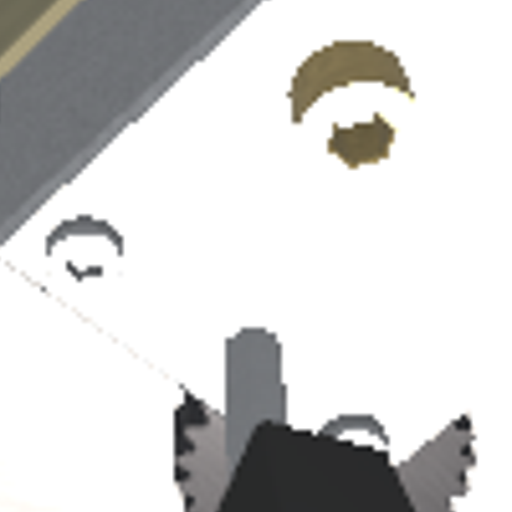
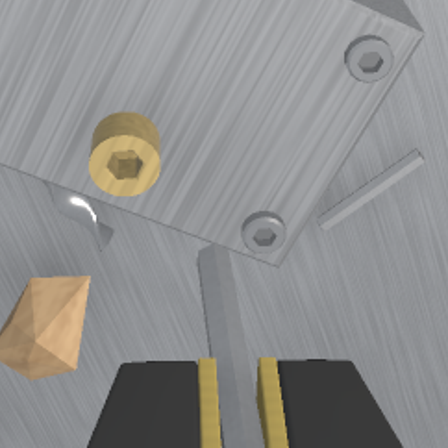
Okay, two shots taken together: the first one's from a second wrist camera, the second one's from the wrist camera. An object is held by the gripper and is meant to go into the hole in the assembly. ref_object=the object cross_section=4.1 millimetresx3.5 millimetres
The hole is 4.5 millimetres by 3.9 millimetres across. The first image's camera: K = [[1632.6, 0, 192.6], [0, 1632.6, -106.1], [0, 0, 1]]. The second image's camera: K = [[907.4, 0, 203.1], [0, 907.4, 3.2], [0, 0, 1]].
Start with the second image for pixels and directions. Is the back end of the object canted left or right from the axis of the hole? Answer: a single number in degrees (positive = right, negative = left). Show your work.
Tip at (212, 255)
20 mm back along its center line: (235, 397)
If it were straight, that would be at (225, 391)
The difference has a component of 10.3 px right
At about 10.61 px/mm, that's 10.3 / 10.61 = 1.0 mm
Its back end leans asin(1.0 / 20) = 3° that way, so its tip points left
So: 3
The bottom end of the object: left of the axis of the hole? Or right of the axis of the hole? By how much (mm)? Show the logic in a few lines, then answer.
Tip at (212, 255), hole at (124, 166)
Gap along the axis ≈ 10.8 mm
Pushed straight in, it lands at (207, 200)
Its miss has a component of 82.2 px right
Scale that way ≈ 8.09 px/mm
Offset = 82.2 / 8.09 = 10.2 mm
So: Right, 10.2 mm
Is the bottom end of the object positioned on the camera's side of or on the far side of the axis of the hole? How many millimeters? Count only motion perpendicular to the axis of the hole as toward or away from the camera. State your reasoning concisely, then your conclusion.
The second image: tip at (212, 255), hole at (124, 166)
The first image: tip at (253, 345), hole at (361, 139)
Let g be the gap along the axis, d the offset away from the second image's camera, and s the offset to the right in the second image
s ≈ 10.2 mm
In the second image it looks 9.6 mm out along the axis: 0.54 g + 0.84 d - 0.07 s = 9.6
In the first image it looks 10.8 mm out along the axis: 0.57 g - 0.44 d + 0.69 s = 10.8
Solving: g = 10.7 mm, d = 5.4 mm
So: Far side, 5.4 mm
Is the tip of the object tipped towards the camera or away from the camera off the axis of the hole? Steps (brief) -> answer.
Tip at (212, 255)
20 mm back along its center line: (235, 397)
If it were straight, that would be at (225, 391)
The difference has a component of 6.8 px away from the camera
At about 8.06 px/mm, that's 6.8 / 8.06 = 0.8 mm
Its back end leans asin(0.8 / 20) = 2° that way, so its tip points towards the camera
So: Towards
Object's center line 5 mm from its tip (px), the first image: (256, 403)
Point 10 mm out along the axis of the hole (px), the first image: (385, 229)
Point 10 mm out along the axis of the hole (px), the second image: (121, 215)
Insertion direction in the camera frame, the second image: [-0.05, -0.38, 0.92]
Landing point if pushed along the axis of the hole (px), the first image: (239, 240)
